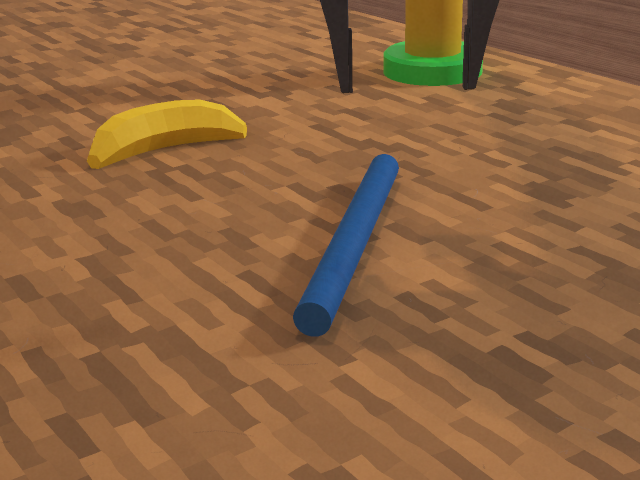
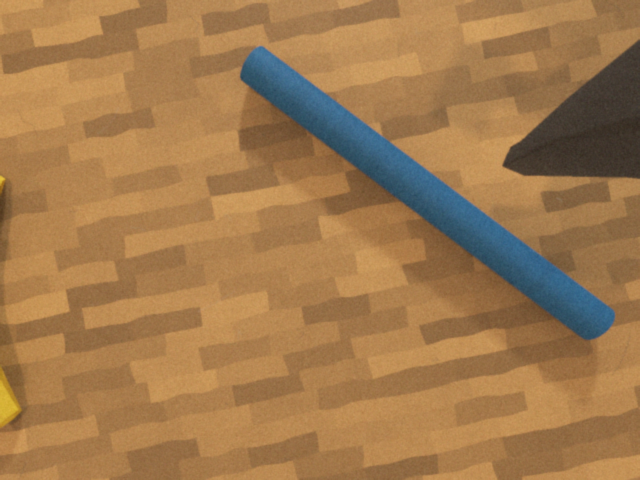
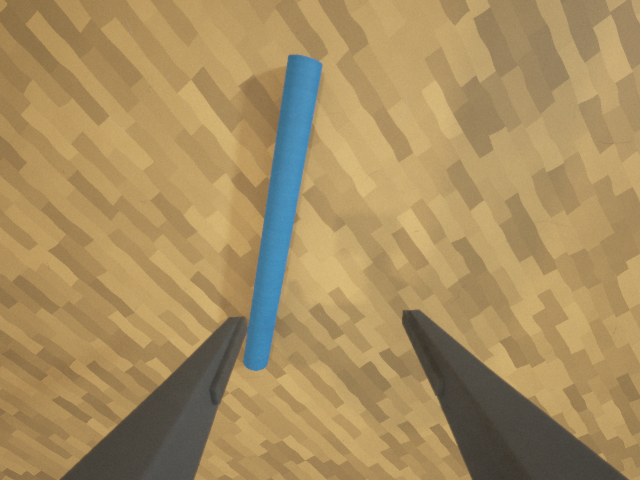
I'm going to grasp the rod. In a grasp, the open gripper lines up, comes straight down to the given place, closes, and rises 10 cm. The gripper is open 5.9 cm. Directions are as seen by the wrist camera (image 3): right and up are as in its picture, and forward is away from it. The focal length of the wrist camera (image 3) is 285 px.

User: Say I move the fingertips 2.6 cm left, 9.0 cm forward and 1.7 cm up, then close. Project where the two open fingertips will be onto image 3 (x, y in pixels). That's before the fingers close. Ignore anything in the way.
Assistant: (242, 260) and (327, 257)

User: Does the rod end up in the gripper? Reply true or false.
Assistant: true

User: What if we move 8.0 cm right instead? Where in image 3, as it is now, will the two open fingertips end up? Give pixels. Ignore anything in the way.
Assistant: (457, 322) and (613, 316)

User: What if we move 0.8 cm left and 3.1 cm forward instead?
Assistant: (247, 304) and (368, 299)

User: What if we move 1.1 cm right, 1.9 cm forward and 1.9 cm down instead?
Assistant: (282, 352) and (414, 347)

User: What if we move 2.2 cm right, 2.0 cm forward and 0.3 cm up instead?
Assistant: (306, 302) and (437, 297)

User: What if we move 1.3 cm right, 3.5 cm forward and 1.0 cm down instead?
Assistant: (289, 322) and (406, 317)

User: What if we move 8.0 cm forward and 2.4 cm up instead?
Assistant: (277, 251) and (367, 247)

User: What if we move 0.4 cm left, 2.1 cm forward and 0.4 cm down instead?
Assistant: (249, 317) and (378, 311)

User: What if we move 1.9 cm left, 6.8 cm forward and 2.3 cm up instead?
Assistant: (244, 254) and (339, 250)
